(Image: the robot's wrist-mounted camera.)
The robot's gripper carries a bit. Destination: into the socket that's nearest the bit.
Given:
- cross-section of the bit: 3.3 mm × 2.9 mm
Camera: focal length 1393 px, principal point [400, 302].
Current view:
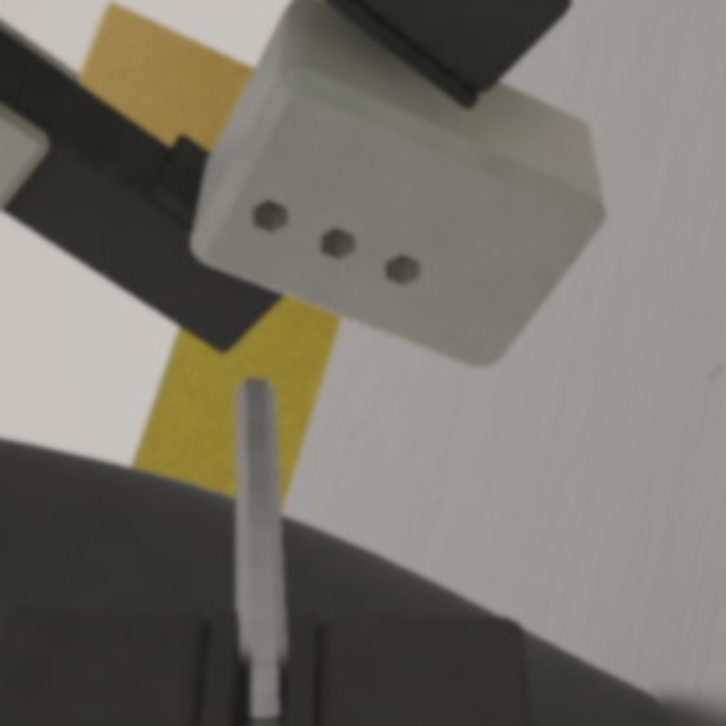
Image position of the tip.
[254, 390]
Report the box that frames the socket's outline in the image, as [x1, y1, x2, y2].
[251, 200, 288, 232]
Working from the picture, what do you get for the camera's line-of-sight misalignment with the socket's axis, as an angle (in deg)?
37
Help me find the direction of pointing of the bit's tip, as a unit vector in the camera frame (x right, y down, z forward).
[-0.10, -0.57, 0.82]
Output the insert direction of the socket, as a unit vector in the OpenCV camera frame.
[0.00, -0.64, 0.77]
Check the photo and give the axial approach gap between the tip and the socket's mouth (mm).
27.1
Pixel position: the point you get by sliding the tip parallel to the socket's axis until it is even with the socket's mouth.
[278, 202]
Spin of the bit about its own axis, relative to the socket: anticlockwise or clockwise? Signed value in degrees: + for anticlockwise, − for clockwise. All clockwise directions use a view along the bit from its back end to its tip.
+21
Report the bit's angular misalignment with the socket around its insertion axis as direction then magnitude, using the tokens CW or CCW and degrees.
CCW 21
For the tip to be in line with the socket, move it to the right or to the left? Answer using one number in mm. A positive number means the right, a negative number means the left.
-0.6
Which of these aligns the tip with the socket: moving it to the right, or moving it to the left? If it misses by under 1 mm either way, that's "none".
none
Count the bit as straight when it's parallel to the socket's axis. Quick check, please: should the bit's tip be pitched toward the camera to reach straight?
Yes
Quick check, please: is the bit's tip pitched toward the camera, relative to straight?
No
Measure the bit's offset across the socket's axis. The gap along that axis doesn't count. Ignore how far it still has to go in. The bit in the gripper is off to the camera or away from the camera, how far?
To the camera, 1.8 mm.
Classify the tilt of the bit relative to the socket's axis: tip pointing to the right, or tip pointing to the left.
Left
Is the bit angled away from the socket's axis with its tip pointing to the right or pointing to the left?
Left
